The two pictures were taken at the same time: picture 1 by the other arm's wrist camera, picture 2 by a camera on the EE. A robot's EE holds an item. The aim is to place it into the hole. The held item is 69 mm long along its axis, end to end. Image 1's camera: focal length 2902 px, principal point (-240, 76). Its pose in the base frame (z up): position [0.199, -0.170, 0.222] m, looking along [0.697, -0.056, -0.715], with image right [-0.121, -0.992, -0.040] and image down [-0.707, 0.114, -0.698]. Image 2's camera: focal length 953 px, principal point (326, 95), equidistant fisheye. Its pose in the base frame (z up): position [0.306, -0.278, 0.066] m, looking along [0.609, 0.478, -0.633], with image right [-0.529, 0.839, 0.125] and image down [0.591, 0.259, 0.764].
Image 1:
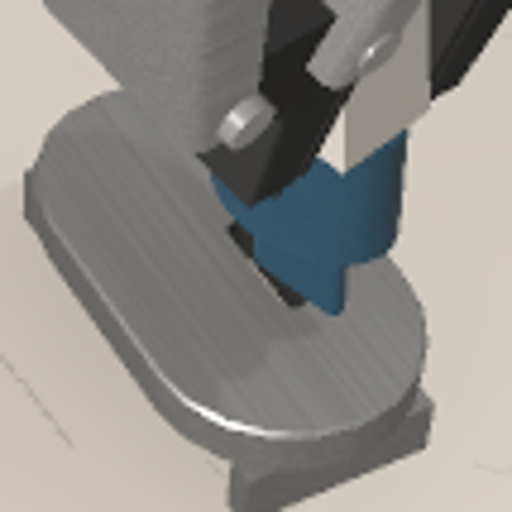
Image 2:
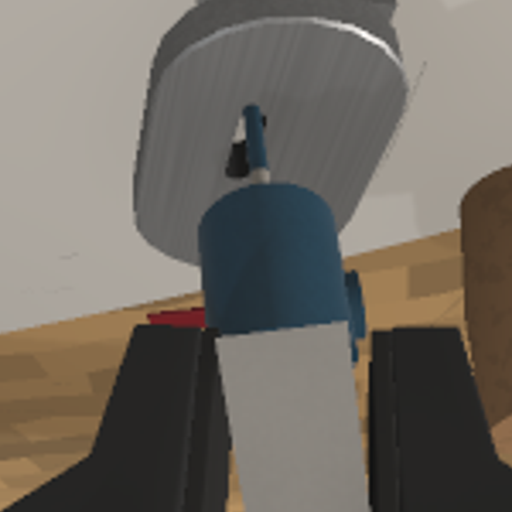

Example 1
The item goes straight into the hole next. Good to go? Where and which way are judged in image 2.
Not yet. Tilt the item's tail end 3 degrees to the near side, pivoting on its tip. Turn it 15 degrees clockwise, as seen from its tail end. Shift the item 1.1 mm left and 4.9 mm to the far side. Then push it straight in.
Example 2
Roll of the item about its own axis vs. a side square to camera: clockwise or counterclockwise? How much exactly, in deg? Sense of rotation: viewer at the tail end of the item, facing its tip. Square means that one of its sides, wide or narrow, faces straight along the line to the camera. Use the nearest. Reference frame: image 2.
1 degree clockwise
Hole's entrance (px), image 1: (267, 262)
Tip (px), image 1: (298, 284)
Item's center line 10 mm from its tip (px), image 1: (302, 213)
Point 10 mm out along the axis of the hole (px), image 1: (276, 195)
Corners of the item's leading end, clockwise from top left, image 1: (253, 259), (265, 250), (345, 309), (332, 318)
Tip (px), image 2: (253, 133)
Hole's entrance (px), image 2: (245, 147)
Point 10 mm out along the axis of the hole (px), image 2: (252, 222)
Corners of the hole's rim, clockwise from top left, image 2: (242, 111), (269, 113), (248, 179), (222, 178)
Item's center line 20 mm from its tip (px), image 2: (276, 304)
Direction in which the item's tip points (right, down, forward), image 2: [-0.15, -0.79, 0.59]
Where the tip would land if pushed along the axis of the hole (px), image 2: (252, 119)
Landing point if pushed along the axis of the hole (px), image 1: (296, 297)
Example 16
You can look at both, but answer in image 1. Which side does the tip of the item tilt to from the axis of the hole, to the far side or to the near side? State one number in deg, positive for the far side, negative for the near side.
-1
